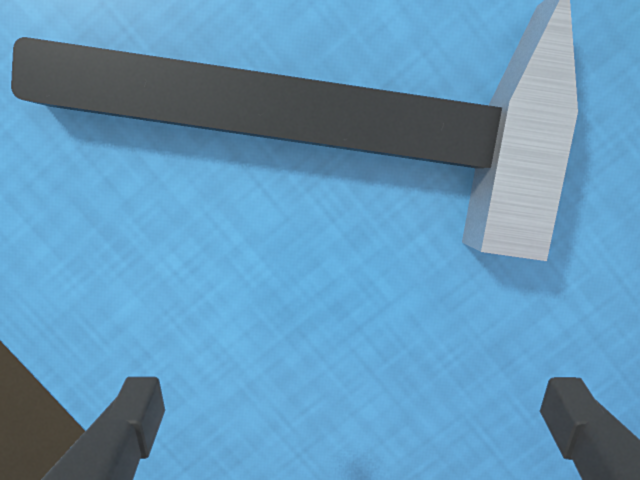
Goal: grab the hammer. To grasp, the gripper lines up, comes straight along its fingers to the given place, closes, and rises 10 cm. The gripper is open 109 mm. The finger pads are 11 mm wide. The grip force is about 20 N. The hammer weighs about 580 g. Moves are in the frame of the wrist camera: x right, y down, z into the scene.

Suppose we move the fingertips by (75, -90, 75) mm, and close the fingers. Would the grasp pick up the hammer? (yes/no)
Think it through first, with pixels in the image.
Open fingertips: (388, 135) and (636, 136)
Their height above the table: 10 mm
Way in: a finger hits the hammer at (389, 152).
Answer: no

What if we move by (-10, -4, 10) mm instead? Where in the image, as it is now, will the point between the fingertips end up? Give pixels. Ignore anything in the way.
(317, 370)

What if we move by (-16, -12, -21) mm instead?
(292, 373)
